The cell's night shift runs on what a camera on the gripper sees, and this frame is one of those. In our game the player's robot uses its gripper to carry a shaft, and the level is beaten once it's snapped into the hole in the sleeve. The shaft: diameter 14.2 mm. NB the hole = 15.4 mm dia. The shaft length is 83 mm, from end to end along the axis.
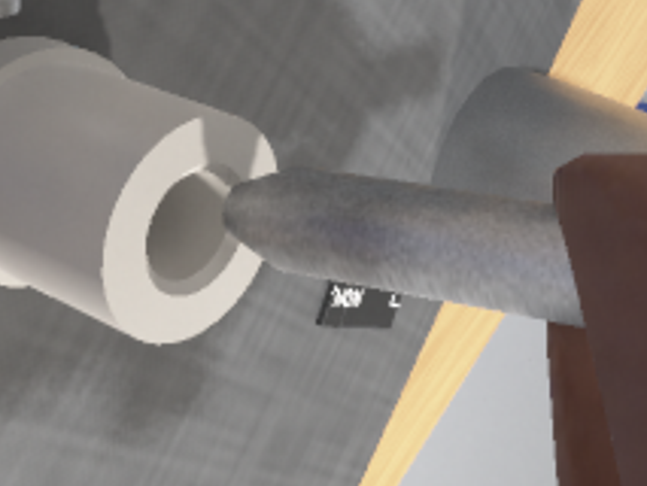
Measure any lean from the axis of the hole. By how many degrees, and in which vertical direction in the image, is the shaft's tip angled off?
10° down
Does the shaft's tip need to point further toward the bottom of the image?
No
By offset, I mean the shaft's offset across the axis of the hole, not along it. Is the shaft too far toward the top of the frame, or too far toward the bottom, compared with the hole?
Too far toward the top
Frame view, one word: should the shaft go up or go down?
down
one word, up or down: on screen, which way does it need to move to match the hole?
down
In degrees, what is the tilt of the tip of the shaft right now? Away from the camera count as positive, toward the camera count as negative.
-4°
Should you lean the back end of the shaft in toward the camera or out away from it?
toward
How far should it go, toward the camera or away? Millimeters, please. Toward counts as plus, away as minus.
+3.8 mm
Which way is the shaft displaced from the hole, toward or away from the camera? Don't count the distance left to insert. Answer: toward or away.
away
